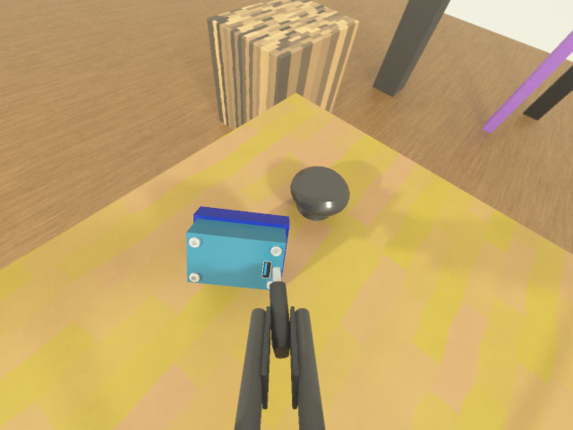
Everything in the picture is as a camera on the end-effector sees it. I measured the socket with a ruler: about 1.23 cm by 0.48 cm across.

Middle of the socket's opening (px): (266, 269)
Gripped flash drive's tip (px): (276, 273)
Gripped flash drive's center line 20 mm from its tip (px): (278, 301)
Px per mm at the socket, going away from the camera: 1.3
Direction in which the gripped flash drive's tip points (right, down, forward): [-0.09, -0.58, 0.81]
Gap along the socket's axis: 5.1 mm
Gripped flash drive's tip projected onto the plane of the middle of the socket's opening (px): (276, 268)
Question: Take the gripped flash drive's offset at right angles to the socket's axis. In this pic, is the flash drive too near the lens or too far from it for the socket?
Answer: Too near
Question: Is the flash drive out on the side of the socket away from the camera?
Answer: No
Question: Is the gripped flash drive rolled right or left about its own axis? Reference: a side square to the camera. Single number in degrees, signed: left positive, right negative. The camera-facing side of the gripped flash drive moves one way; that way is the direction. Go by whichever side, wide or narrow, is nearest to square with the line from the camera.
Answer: -3
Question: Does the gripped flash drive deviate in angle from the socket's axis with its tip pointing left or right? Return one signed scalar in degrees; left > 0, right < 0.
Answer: 5
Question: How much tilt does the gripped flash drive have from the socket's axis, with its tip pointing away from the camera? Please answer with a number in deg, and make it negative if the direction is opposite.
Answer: -14
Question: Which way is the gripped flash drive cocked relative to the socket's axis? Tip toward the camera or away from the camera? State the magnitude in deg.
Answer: 14 deg toward
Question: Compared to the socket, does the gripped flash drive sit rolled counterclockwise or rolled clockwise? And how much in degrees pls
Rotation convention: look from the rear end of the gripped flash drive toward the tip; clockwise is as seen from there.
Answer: 7 deg counterclockwise
